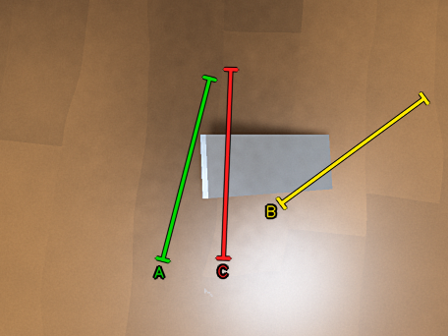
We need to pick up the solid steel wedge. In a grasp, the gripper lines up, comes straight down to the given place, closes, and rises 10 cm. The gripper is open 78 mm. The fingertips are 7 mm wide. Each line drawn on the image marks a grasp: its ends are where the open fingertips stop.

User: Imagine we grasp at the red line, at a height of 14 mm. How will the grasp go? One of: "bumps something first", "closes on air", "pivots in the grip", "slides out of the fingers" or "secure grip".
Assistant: secure grip
